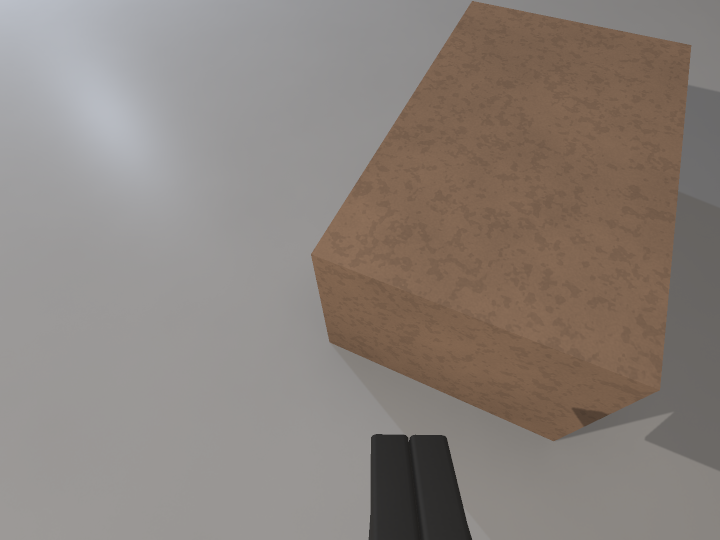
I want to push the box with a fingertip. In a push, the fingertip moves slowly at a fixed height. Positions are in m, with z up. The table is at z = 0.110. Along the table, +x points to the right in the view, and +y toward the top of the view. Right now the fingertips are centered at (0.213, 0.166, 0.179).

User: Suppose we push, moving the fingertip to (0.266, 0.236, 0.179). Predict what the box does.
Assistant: It slides, and turns counterclockwise by about 10° (seen from above).

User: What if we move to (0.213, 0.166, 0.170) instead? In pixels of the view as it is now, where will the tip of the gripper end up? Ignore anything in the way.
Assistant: (404, 470)

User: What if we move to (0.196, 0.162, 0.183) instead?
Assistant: (341, 482)

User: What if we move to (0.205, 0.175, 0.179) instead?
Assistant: (377, 429)

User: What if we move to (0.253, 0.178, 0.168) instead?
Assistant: (537, 425)

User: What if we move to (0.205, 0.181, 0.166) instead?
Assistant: (376, 417)

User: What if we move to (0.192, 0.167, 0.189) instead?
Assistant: (327, 457)
